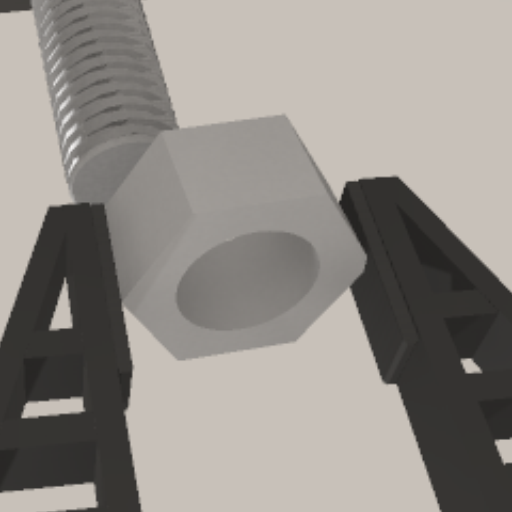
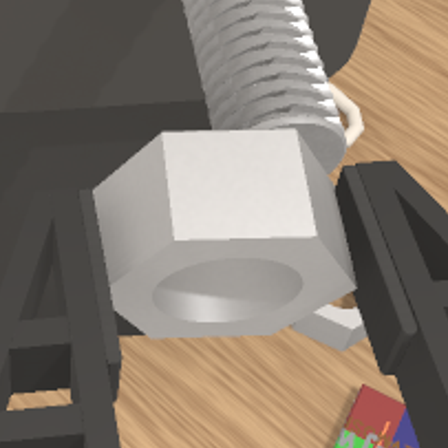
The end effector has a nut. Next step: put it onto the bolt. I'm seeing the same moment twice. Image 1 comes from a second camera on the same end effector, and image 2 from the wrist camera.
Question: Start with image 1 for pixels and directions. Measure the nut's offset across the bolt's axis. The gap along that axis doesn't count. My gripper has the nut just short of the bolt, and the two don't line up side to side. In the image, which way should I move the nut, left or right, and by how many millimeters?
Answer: Left, 9 mm

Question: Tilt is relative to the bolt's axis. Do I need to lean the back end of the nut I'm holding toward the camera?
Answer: No.

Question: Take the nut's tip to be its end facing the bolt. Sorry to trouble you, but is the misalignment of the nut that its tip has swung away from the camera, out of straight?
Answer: Yes

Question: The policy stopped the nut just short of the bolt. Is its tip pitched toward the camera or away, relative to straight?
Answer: Its tip is pitched away from the camera.

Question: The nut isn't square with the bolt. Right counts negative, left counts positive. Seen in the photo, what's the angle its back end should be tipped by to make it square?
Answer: 4°

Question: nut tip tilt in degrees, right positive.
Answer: -4

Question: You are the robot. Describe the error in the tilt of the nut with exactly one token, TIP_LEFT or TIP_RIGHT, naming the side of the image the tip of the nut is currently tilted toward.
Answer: TIP_LEFT

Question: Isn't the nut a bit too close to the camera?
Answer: No

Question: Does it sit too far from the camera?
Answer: Yes.
